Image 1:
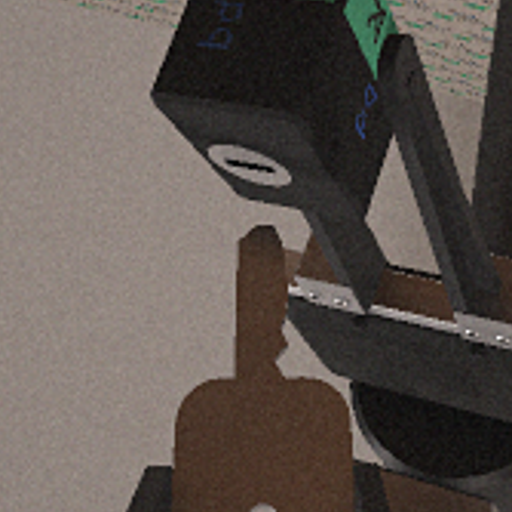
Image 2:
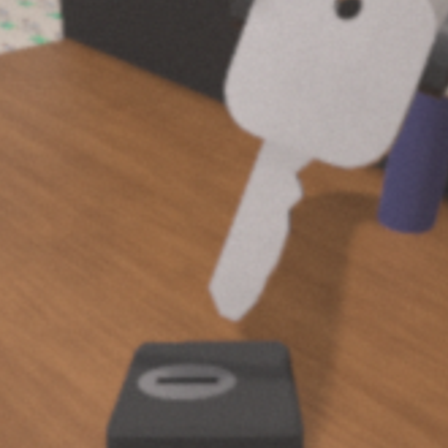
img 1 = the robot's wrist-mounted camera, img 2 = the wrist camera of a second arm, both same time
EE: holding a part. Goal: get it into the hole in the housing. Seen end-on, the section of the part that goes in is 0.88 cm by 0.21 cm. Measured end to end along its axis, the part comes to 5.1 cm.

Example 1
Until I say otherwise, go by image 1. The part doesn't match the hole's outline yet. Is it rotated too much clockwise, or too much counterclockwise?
It's rotated too much clockwise.

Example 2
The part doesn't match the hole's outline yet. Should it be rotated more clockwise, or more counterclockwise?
It should be rotated more counterclockwise.

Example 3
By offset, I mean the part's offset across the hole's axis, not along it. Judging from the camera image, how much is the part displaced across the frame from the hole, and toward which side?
5.9 mm toward the right

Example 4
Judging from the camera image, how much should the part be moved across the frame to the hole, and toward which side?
5.9 mm toward the left

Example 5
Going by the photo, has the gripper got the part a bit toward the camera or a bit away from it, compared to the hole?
A bit toward the camera, 3.2 mm.

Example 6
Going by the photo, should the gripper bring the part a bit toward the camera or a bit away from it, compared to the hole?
A bit away from the camera, 3.2 mm.

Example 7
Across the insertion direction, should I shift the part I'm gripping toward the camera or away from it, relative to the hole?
I should shift it away from the camera.

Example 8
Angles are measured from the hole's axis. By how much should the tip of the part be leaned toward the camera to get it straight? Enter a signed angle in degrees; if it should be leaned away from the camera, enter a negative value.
15°

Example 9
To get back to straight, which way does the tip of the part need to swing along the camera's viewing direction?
Toward the camera

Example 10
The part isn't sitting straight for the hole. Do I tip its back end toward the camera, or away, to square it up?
Away

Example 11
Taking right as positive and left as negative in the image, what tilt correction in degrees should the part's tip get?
16°
